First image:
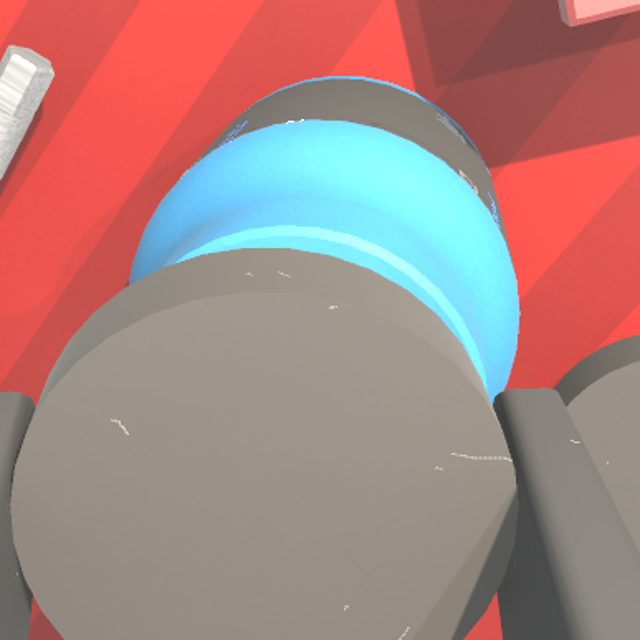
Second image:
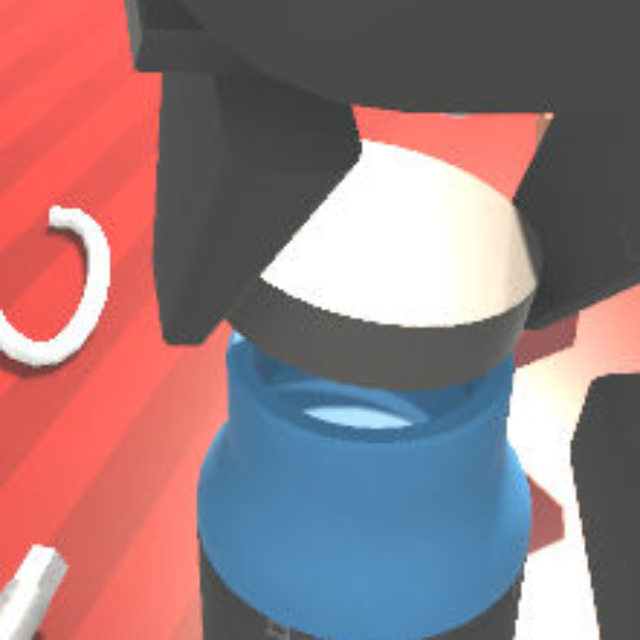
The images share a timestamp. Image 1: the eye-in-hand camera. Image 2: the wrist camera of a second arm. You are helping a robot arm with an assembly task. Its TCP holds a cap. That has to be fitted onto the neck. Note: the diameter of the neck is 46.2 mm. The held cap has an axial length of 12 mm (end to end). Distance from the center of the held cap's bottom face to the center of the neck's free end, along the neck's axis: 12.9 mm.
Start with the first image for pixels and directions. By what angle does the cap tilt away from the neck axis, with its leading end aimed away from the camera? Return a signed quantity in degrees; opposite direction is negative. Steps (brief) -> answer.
If it were straight, the cap would be seen about 30° from end-on
It's seen about 32° from end-on
Its back end leans 32 - 30 = 2° farther from the camera, so its leading end points closer to the camera
Final answer: -2

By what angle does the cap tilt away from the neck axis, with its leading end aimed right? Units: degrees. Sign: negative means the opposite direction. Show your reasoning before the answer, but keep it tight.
Leading end at (264, 460)
10 mm back along its center line: (264, 514)
If it were straight, that would be at (250, 508)
The difference has a component of 15.6 px right
At about 9.95 px/mm, that's 15.6 / 9.95 = 1.6 mm
Its back end leans asin(1.6 / 10) = 9° that way, so its leading end points left
Final answer: -9

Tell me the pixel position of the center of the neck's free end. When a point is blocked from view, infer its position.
(294, 411)

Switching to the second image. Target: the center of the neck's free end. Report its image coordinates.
(369, 349)

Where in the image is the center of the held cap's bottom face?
(361, 284)

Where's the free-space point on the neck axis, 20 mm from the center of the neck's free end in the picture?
(374, 244)

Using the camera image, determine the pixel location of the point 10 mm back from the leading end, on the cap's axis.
(374, 230)

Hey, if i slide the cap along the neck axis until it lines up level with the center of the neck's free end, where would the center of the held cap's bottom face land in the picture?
(358, 350)

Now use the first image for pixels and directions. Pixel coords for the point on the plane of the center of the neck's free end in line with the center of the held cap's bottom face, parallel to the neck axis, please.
(279, 409)
